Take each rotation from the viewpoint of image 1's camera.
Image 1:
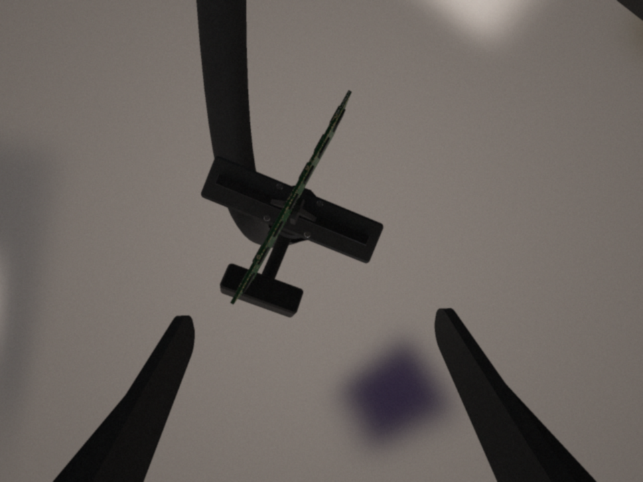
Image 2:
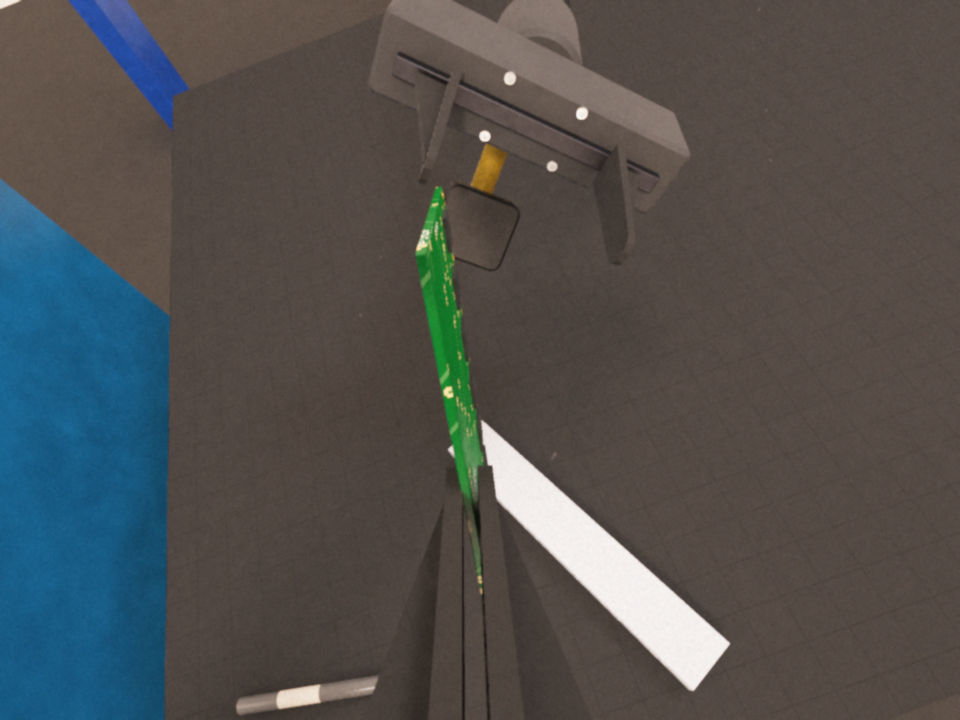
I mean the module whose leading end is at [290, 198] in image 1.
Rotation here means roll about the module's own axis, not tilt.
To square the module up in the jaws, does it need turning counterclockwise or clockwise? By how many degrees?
counterclockwise, 7°

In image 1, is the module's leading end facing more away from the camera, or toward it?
toward
